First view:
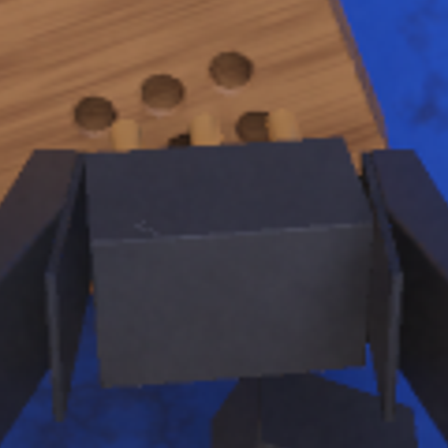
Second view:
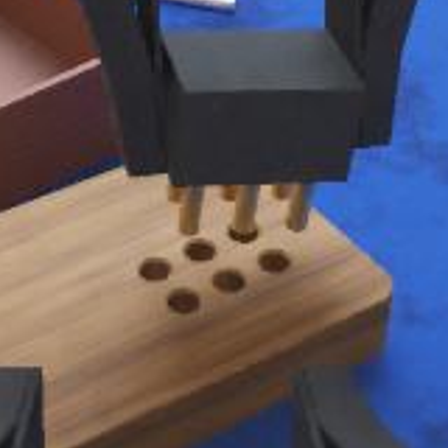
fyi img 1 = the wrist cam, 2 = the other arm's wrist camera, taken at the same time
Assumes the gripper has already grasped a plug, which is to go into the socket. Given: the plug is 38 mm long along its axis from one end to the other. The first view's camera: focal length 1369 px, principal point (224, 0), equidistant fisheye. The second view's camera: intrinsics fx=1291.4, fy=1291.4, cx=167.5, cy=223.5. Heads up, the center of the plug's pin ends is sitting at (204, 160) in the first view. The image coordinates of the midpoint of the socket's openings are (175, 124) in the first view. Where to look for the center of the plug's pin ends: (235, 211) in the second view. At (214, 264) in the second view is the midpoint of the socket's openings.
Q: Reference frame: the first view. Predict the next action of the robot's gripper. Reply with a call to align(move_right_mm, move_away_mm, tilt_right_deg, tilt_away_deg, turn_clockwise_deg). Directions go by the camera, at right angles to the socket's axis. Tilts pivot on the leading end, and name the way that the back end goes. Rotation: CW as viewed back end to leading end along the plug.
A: align(-4.8, 2.1, -7, 3, -21)
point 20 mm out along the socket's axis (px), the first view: (171, 196)
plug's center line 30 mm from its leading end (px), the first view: (227, 275)
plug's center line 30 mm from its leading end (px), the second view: (255, 92)
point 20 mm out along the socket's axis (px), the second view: (216, 194)
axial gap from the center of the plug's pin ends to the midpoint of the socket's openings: 13.0 mm
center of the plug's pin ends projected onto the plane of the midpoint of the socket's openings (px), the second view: (234, 256)
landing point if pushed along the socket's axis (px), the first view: (205, 114)
